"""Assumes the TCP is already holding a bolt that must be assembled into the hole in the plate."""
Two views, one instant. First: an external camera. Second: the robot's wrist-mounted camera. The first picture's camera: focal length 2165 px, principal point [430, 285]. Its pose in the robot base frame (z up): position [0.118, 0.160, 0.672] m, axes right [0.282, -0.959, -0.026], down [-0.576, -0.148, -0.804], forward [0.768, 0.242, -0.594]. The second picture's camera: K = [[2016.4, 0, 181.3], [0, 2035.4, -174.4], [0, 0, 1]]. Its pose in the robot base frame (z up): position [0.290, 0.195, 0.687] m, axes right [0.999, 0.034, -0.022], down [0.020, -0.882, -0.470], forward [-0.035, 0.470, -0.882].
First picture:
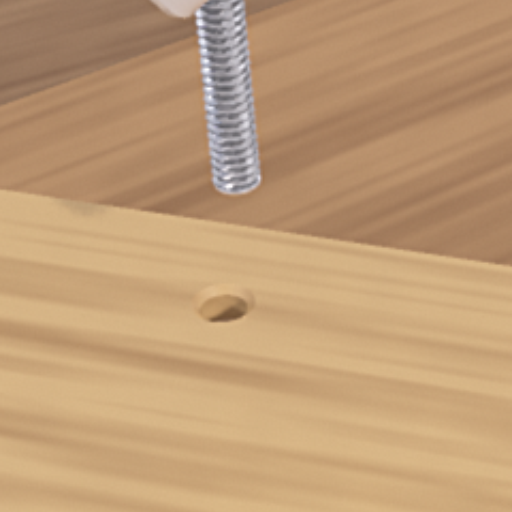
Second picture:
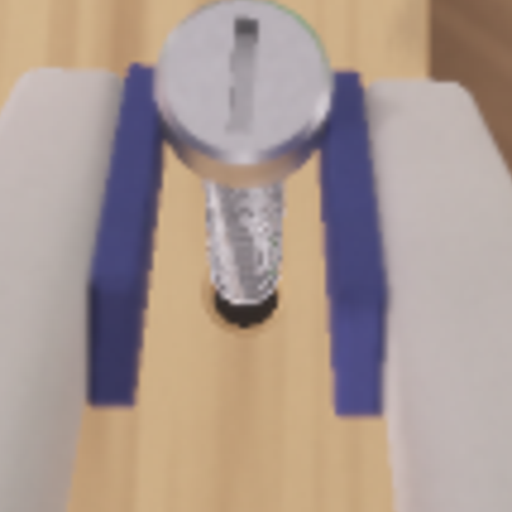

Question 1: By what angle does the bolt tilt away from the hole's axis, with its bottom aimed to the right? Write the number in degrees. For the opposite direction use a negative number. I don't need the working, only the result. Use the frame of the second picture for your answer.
+1
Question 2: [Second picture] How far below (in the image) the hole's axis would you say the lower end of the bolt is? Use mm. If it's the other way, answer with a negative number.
+3.0
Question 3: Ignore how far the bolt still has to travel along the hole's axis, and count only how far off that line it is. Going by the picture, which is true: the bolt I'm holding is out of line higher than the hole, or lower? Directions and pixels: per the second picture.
lower
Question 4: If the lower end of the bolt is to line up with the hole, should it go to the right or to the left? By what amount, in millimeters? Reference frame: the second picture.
right, 0.2 mm
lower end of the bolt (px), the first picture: [237, 182]
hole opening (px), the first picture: [223, 302]
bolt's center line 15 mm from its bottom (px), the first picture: [224, 57]
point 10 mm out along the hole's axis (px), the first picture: [215, 226]
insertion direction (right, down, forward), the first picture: [0.03, 0.80, 0.59]
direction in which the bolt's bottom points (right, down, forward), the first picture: [0.03, 0.80, 0.60]
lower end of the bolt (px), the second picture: [245, 270]
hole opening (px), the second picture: [245, 290]
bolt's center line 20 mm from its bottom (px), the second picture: [244, 178]
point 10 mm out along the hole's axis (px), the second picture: [246, 253]
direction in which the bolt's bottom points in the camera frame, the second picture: [0.03, 0.47, 0.88]
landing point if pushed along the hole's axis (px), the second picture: [244, 329]
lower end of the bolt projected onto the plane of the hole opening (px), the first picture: [248, 307]
